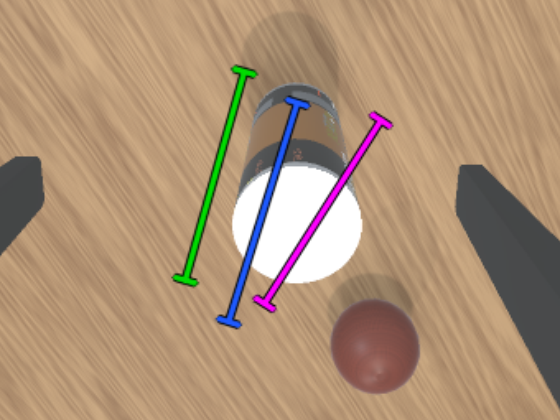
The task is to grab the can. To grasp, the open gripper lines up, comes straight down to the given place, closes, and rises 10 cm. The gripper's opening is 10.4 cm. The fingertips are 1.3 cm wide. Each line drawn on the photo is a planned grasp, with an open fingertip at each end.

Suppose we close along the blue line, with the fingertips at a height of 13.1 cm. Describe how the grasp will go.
It's held firmly, and lifts cleanly.
